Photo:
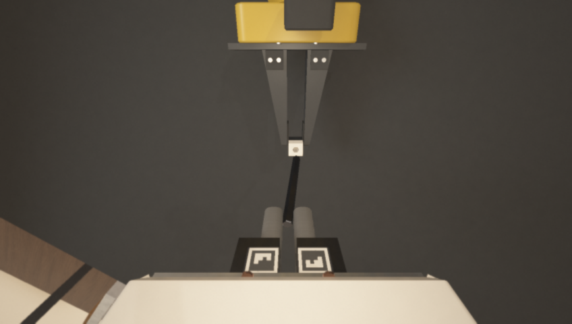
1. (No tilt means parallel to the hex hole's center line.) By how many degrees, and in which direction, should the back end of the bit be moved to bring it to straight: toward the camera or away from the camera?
7°, toward the camera

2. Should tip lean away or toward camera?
away

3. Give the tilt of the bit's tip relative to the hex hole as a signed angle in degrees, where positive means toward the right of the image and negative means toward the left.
+7°

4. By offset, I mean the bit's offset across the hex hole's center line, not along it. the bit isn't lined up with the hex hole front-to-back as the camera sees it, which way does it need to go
back, away from the camera

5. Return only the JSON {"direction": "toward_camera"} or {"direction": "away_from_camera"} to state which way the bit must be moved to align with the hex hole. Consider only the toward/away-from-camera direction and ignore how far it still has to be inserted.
{"direction": "away_from_camera"}
